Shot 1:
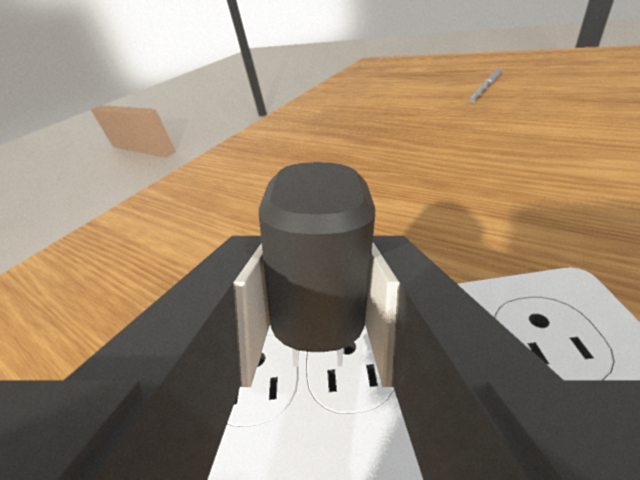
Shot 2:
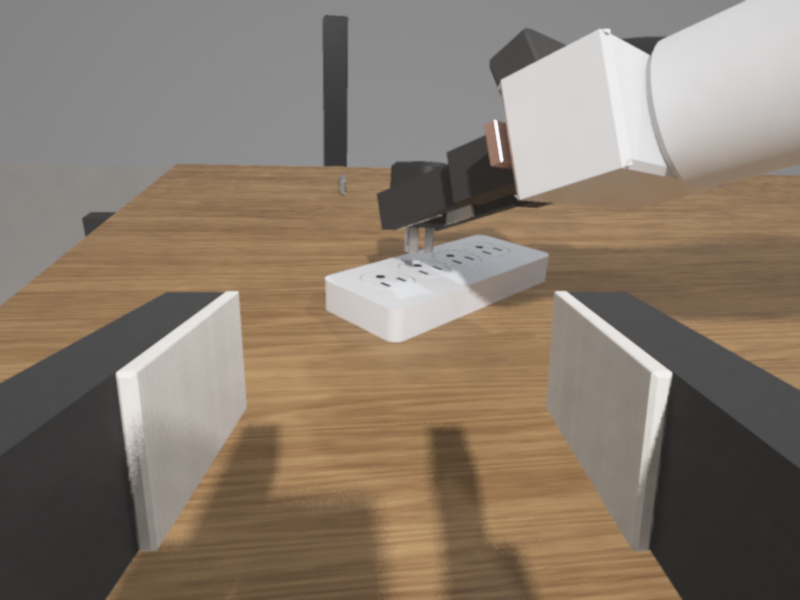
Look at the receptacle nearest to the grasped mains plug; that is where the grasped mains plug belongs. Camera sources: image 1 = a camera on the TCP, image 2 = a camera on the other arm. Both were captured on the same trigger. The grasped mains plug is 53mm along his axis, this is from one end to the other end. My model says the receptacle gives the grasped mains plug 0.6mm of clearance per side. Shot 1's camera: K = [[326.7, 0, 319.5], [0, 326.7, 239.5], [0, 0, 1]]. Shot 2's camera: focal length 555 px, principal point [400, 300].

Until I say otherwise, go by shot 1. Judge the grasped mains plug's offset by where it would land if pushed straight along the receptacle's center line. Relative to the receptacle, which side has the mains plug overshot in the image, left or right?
Left
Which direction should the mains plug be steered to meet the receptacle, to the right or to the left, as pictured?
It should be steered to the right.
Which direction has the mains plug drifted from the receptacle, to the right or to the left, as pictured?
It has drifted to the left.
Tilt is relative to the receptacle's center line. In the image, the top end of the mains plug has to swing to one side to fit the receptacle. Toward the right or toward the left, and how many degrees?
Toward the left, 11°
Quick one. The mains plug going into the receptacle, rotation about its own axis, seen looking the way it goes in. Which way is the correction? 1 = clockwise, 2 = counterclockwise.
2
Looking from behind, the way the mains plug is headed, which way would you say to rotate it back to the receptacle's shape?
Counterclockwise.
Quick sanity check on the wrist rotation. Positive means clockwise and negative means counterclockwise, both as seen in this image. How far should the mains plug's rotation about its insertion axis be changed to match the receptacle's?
-2°
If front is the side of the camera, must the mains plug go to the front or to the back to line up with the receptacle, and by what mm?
To the front, 2 mm.
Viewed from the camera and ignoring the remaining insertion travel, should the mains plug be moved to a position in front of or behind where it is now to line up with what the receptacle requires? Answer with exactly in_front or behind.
in_front
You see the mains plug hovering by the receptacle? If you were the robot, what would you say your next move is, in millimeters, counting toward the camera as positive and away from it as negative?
+2 mm
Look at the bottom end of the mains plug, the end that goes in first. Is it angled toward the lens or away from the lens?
toward
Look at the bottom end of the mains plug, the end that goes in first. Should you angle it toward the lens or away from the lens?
away
